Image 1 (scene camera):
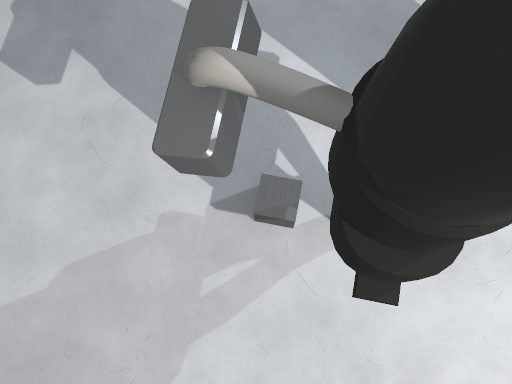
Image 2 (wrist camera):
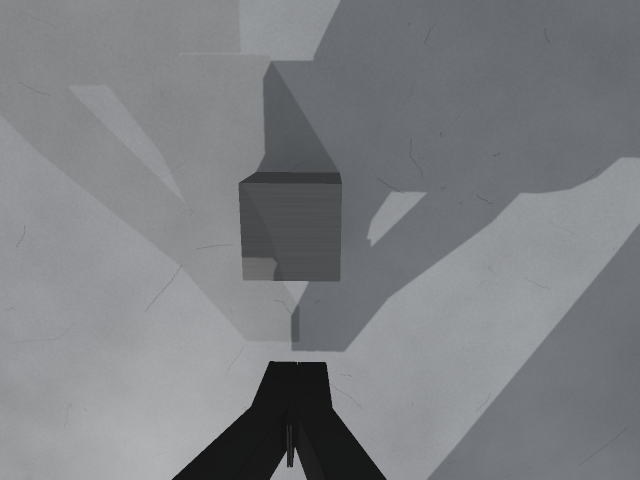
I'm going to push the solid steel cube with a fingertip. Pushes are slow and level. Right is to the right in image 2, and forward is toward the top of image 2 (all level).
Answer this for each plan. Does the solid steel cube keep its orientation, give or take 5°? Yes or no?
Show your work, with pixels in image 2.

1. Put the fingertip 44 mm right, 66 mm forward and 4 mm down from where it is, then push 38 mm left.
Center of mass: (294, 222)
Path: (439, 185) to (314, 184)
Looking along the push, its line passes 11 mm right of the center of mass.
Pushing on the right turns it counterclockwise.
Answer: No
